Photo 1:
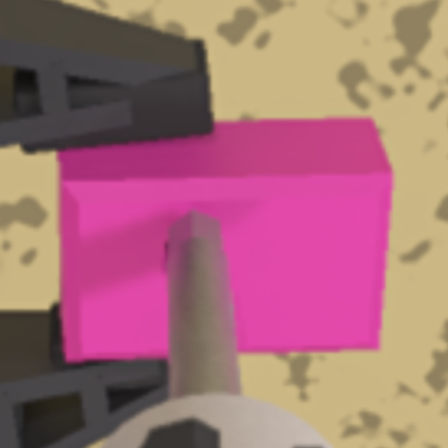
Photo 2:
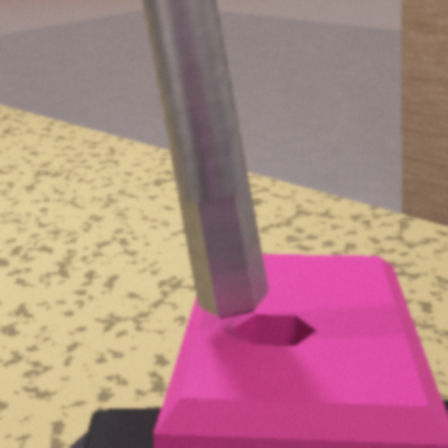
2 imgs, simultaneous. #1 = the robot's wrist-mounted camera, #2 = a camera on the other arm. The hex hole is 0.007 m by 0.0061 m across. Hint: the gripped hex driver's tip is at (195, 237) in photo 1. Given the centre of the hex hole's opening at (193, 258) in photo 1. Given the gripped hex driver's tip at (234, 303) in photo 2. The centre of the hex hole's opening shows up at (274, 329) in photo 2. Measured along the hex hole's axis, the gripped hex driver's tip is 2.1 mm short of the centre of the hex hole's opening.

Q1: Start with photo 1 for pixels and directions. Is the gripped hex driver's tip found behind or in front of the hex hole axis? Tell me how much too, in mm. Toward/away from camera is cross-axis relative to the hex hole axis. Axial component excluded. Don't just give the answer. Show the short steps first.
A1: Photo 1: tip at (195, 237), hex hole at (193, 258)
Photo 2: tip at (234, 303), hex hole at (274, 329)
Let g be the gap along the axis, d the offset away from photo 1's camera, and s the offset to the right in photo 1
s ≈ 0.7 mm
In photo 1 it looks -2.0 mm out along the axis: 0.45 g + 0.89 d = -2.0
In photo 2 it looks 2.0 mm out along the axis: 0.92 g + 0.07 d + 0.38 s = 2.0
Solving: g = 2.1 mm, d = -3.3 mm
=> 3.3 mm in front

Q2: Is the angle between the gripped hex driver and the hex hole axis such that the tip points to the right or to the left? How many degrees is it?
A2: 2° right

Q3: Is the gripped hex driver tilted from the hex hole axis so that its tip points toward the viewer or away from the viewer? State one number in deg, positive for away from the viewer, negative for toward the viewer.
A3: +10

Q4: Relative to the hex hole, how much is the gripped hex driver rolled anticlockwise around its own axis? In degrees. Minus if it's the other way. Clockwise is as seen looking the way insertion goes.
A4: +9

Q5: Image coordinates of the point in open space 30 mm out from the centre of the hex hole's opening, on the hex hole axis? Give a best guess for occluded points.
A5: (222, 405)

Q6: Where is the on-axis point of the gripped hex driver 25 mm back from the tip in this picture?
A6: (200, 318)

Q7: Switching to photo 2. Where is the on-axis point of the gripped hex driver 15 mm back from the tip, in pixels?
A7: (202, 129)

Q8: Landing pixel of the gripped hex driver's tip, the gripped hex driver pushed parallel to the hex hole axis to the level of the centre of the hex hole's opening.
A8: (235, 328)

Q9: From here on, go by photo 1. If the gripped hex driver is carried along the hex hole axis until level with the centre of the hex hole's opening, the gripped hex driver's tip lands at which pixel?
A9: (193, 228)
